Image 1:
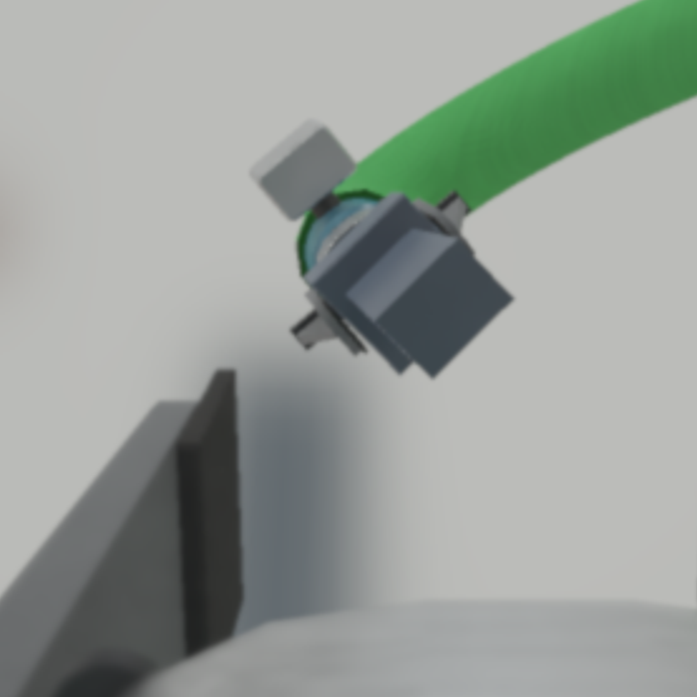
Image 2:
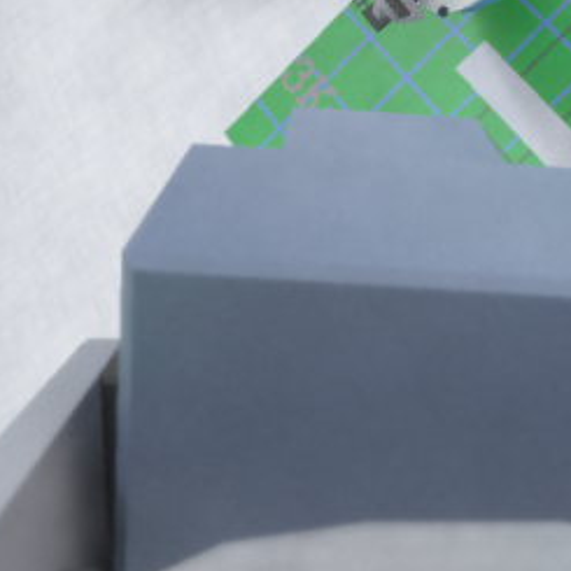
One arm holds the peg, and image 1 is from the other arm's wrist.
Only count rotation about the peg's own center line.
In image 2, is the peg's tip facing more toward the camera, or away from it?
Away
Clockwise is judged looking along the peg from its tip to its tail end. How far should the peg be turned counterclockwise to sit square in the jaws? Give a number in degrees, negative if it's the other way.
-4
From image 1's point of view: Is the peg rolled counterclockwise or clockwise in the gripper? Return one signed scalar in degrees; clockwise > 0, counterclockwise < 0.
-4
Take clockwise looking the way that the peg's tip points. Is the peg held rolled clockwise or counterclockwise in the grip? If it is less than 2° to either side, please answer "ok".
Clockwise
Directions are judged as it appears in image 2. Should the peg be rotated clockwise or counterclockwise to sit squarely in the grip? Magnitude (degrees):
4° counterclockwise
